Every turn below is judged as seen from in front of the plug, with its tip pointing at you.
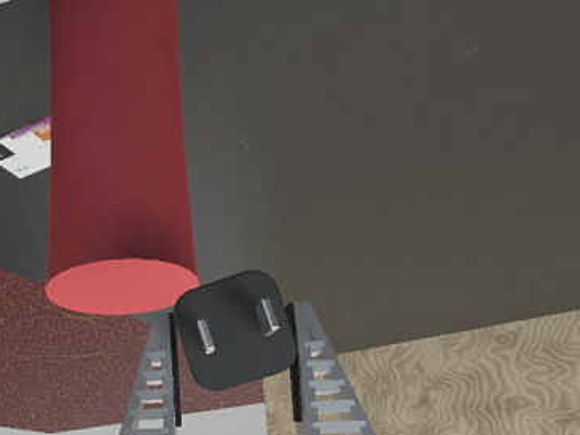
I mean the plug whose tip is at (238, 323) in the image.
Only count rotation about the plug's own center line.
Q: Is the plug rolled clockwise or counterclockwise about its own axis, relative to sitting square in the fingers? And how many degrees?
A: counterclockwise, 14 degrees
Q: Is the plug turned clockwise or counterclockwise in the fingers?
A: counterclockwise
